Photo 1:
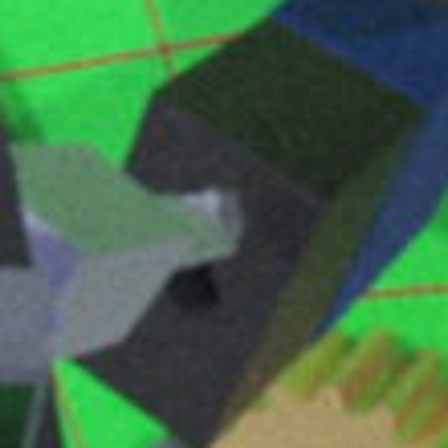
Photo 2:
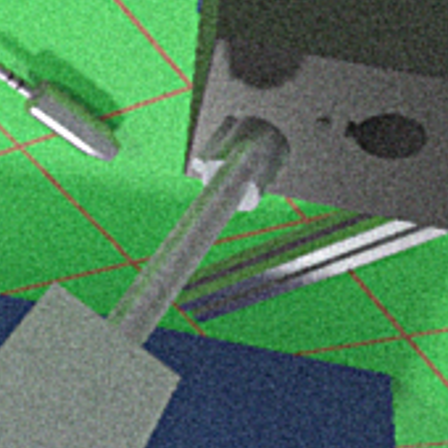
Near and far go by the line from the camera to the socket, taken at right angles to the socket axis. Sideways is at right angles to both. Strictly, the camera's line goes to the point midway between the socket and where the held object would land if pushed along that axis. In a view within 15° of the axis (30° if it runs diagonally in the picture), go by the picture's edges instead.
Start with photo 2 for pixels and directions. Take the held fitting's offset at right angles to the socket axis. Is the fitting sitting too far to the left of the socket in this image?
Yes
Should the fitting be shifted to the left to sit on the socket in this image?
No
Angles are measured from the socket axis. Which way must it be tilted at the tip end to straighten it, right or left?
left
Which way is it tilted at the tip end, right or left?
right
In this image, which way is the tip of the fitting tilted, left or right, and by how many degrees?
Right, 23 degrees
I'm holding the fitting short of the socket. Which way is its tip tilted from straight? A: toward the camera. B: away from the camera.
B
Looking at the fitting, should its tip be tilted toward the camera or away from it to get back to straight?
toward
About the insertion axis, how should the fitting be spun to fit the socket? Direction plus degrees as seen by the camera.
CCW 5°
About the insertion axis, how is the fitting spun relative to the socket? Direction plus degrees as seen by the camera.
CW 5°
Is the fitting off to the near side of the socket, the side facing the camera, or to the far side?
near
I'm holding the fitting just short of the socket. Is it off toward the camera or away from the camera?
It's off toward the camera.
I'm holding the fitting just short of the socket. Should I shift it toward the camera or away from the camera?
I should shift it away from the camera.
